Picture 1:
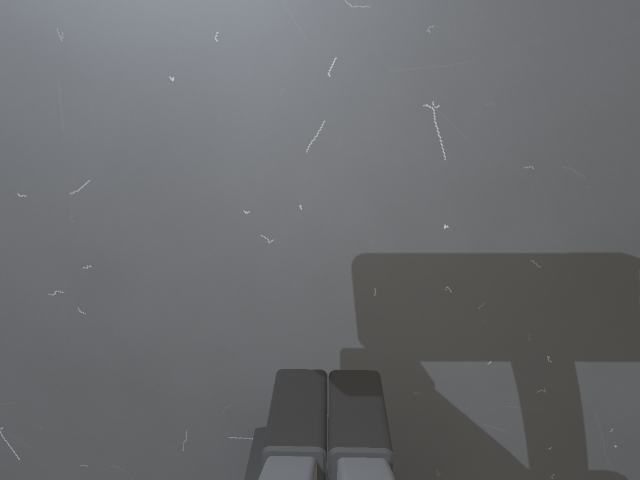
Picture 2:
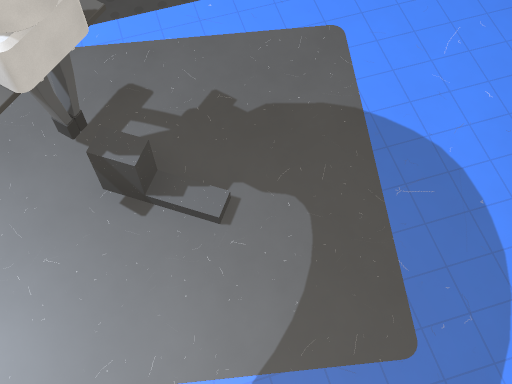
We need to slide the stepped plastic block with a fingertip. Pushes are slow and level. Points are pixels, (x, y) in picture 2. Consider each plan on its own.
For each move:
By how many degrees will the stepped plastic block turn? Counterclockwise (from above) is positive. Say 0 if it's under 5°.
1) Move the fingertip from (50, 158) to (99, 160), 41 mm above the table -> 0
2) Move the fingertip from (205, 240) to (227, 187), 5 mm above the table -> 30
